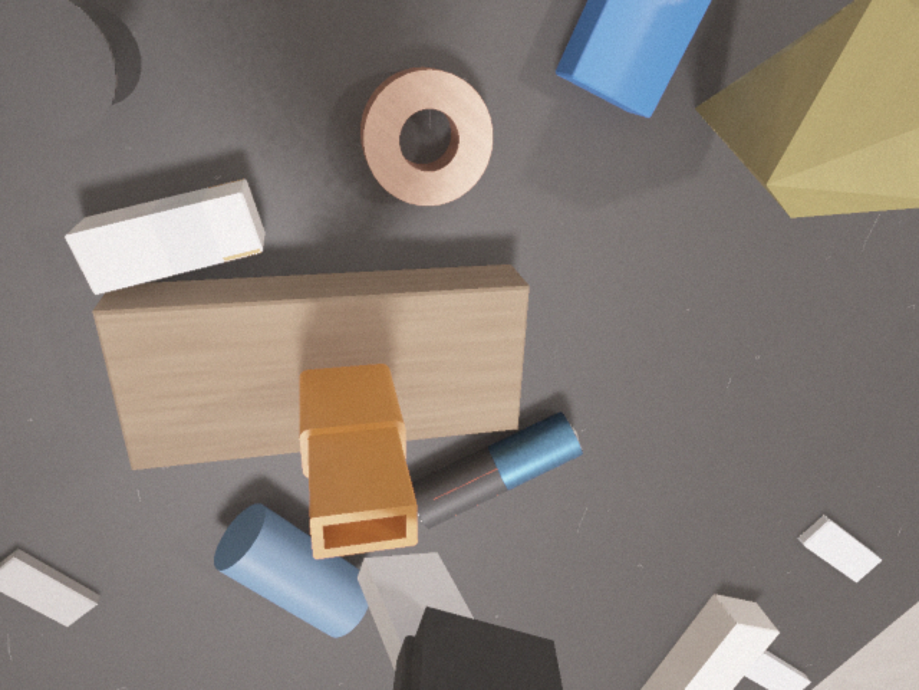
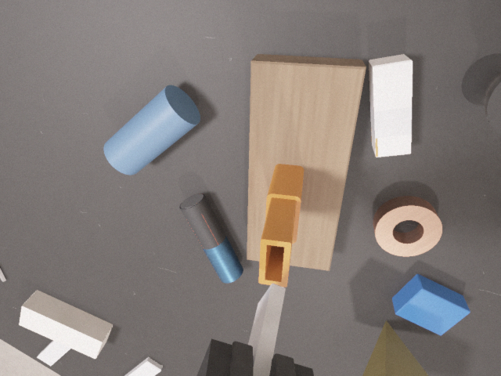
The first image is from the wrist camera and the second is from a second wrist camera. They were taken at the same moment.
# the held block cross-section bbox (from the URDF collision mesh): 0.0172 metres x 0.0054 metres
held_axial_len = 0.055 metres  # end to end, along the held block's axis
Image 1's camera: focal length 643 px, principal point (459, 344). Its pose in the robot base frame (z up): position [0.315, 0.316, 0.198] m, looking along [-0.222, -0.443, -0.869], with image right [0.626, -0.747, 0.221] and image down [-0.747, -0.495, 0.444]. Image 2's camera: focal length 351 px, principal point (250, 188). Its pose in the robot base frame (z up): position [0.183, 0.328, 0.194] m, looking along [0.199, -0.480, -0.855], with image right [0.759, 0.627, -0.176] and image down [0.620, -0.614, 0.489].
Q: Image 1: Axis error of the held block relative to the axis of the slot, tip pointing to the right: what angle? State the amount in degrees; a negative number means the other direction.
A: -12
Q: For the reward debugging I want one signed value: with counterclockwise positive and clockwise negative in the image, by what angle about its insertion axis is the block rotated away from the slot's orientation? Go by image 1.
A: -18°
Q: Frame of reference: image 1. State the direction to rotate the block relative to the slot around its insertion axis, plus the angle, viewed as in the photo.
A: counterclockwise, 18°
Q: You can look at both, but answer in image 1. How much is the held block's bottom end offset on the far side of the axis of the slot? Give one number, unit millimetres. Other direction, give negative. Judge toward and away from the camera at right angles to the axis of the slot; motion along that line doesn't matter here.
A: -0.1
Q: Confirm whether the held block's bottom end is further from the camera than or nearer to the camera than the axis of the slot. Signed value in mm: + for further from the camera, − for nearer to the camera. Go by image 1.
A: -0.1
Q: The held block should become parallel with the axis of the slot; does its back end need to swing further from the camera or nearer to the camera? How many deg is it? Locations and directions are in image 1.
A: Nearer, 5°
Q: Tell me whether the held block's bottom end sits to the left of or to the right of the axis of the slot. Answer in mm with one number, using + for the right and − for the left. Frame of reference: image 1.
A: +5.7
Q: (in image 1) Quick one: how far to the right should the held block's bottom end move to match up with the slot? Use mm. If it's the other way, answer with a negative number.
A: -5.7
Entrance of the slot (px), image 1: (365, 532)
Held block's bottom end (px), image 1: (396, 562)
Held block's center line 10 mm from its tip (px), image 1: (414, 598)
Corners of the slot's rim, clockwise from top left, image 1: (322, 525), (406, 514), (406, 538), (324, 549)
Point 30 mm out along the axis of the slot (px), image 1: (380, 644)
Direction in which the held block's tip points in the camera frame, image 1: [-0.43, -0.47, 0.77]
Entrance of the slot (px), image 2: (274, 264)
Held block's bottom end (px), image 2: (271, 294)
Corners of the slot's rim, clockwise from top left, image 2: (266, 244), (284, 247), (281, 282), (264, 279)
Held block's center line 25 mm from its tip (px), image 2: (257, 359)
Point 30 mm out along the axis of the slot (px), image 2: (263, 325)
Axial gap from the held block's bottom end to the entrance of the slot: 10.9 mm
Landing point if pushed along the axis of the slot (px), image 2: (274, 274)
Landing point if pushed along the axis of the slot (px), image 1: (390, 526)
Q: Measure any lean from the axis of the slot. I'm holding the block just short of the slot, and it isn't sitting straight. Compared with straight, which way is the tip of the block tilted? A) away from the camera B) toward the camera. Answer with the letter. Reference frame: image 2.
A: B
